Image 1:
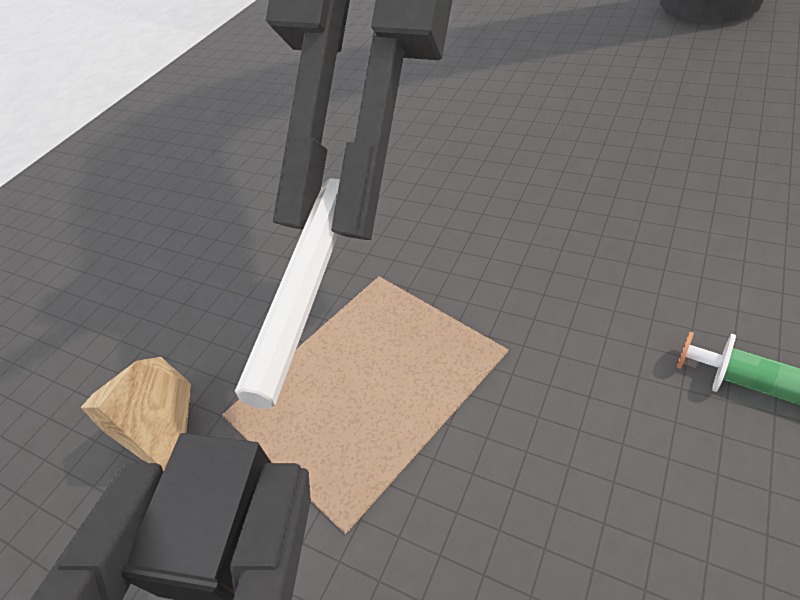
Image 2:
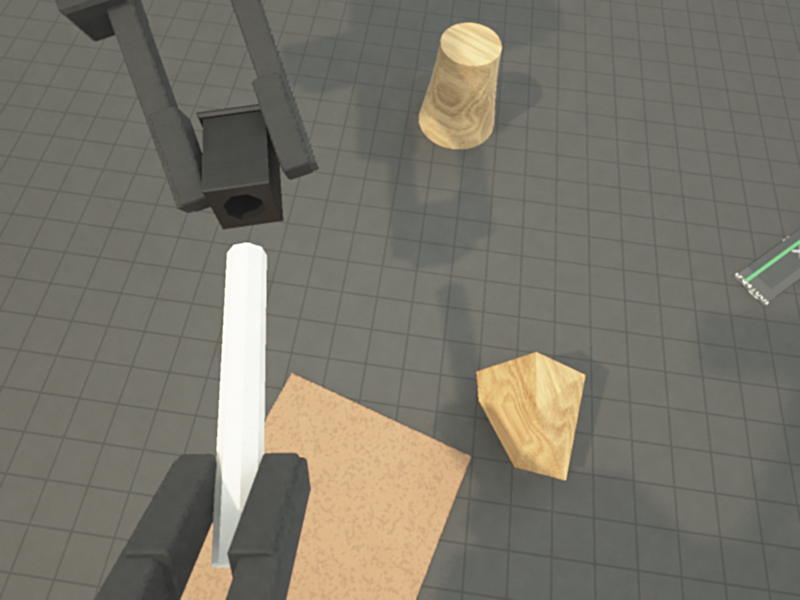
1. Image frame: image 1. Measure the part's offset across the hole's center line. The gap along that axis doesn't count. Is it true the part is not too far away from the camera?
No

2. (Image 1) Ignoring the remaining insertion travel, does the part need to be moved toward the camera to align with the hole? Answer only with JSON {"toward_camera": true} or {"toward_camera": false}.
{"toward_camera": true}

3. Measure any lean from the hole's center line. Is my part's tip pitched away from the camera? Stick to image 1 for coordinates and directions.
Yes.

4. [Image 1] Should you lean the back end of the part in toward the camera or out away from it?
away

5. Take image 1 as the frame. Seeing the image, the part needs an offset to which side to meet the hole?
The left

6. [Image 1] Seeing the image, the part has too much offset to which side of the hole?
The right

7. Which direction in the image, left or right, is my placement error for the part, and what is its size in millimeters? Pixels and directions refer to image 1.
Right, 0.6 mm

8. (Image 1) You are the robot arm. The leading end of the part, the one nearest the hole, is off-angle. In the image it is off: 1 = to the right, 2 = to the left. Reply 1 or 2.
2

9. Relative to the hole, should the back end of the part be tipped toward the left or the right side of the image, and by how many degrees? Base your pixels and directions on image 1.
Toward the left side, 2 degrees
